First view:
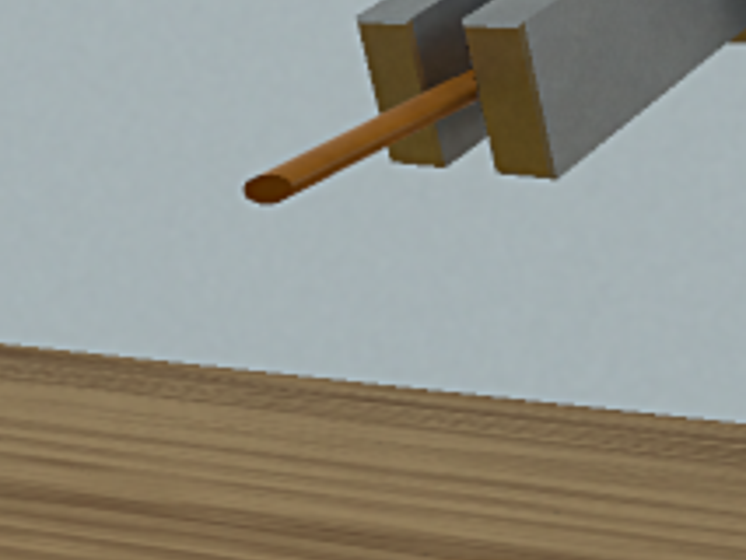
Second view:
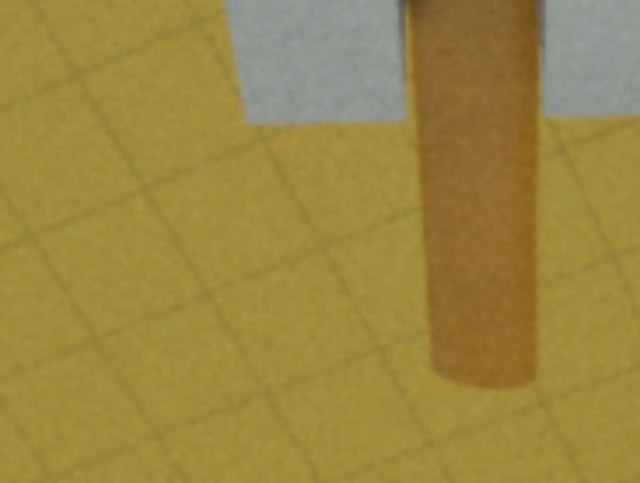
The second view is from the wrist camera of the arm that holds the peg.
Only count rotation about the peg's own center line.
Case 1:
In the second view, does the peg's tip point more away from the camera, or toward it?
away

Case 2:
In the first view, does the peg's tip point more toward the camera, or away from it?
toward

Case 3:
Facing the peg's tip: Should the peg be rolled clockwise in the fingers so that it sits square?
yes

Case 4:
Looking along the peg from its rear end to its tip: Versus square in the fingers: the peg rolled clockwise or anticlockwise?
clockwise

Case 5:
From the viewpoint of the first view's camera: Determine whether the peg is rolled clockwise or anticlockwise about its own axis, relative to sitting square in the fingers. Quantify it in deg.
anticlockwise, 12 deg

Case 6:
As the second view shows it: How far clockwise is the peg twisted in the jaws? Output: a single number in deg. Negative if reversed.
12
